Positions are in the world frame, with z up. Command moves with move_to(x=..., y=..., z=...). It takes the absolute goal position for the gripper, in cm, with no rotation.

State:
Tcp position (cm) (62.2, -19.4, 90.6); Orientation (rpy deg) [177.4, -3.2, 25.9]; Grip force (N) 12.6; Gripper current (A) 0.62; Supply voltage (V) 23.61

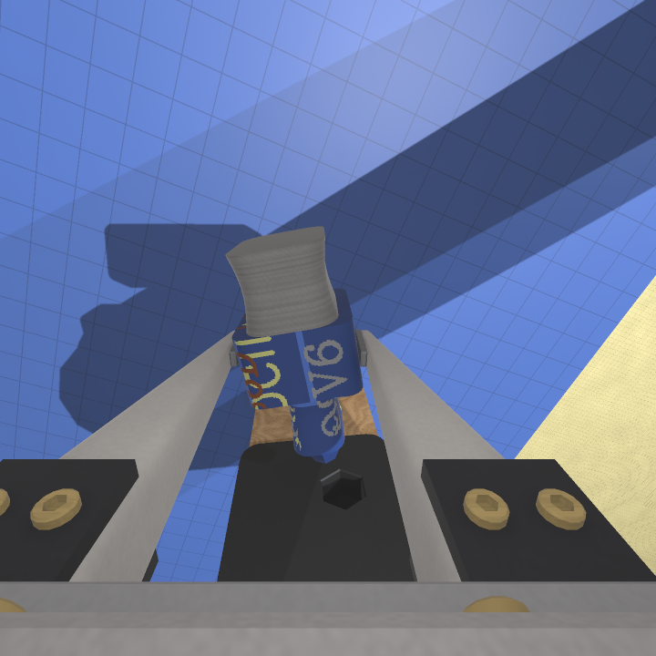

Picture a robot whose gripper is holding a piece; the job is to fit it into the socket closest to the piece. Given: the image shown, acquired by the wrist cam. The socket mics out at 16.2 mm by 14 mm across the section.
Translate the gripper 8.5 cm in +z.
move_to(x=62.2, y=-19.4, z=99.1)
